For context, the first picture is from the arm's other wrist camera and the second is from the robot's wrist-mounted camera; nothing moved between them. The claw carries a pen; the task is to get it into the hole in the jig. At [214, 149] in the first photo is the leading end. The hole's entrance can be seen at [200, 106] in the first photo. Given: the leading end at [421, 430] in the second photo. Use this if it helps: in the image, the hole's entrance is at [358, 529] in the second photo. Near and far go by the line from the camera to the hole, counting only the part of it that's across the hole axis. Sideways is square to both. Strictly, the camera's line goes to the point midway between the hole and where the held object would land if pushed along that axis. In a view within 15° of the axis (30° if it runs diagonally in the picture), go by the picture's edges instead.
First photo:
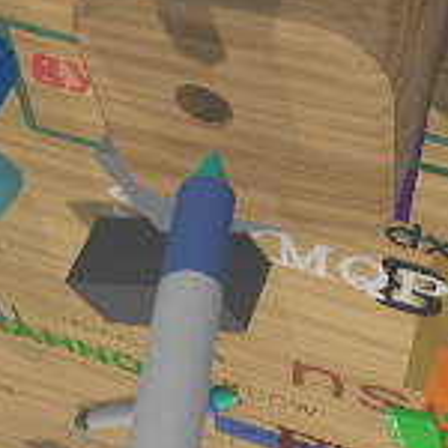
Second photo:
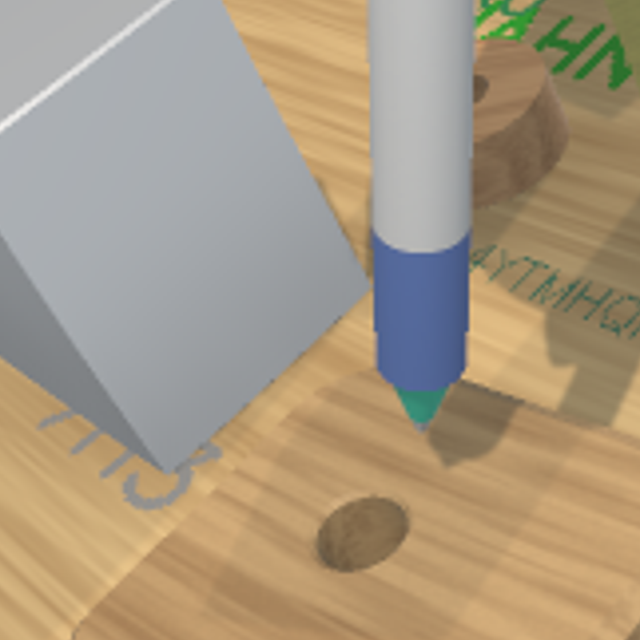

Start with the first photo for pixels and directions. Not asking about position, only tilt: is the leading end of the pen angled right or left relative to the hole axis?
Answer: Left
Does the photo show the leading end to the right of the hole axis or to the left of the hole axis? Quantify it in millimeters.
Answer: Right, 4 mm
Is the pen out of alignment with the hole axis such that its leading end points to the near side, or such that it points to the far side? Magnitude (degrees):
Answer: Far side, 18°
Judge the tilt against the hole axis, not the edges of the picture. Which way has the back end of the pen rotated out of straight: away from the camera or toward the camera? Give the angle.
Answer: Toward the camera, 18°
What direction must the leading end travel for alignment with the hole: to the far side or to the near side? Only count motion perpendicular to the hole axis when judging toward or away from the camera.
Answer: Far side
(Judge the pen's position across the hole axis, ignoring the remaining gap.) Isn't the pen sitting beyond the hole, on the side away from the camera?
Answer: No
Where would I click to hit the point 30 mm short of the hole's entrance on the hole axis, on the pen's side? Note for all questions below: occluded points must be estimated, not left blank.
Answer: [116, 285]
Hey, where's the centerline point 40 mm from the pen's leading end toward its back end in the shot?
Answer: [171, 405]
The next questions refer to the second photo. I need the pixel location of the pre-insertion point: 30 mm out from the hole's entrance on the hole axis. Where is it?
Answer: [219, 314]
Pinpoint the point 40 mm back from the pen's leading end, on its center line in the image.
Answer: [421, 60]
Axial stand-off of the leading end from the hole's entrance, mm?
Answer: 11 mm
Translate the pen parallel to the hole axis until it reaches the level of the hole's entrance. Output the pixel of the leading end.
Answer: [464, 502]
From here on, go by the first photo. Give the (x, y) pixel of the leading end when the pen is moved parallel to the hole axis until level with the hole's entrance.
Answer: [242, 86]
